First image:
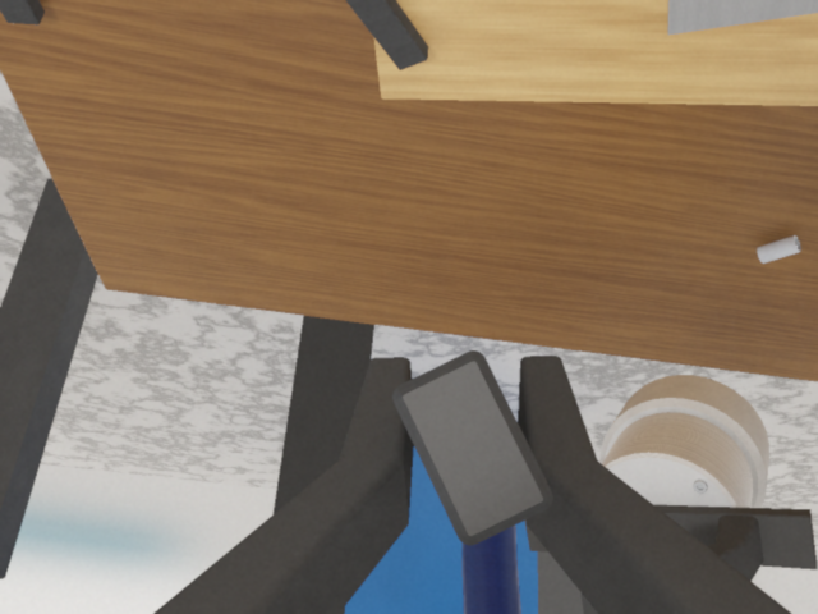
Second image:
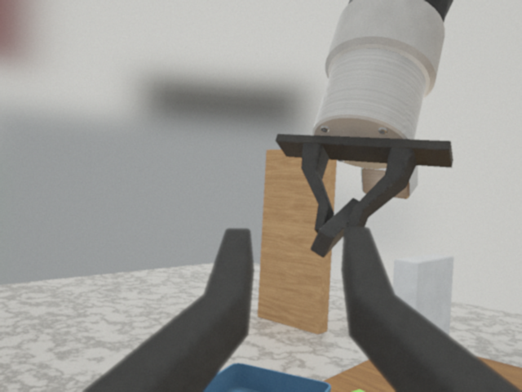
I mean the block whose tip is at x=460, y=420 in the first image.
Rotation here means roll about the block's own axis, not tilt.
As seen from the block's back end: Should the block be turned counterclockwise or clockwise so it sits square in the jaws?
Clockwise
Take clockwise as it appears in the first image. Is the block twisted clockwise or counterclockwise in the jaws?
Counterclockwise
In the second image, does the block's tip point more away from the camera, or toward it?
Toward
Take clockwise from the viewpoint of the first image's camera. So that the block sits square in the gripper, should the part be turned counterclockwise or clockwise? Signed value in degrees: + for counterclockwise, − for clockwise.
-25
